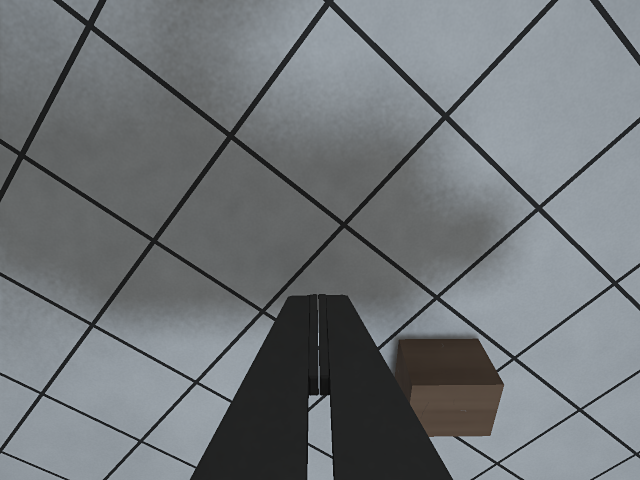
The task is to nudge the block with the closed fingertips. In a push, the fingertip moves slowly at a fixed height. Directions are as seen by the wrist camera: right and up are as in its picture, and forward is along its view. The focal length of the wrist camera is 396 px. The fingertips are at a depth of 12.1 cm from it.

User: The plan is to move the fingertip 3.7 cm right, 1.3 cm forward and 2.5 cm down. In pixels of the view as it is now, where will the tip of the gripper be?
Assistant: (427, 371)

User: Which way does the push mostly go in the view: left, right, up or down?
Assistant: right

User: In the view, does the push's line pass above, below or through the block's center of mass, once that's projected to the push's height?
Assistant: Through it

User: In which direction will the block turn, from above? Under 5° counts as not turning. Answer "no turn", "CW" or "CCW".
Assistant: no turn
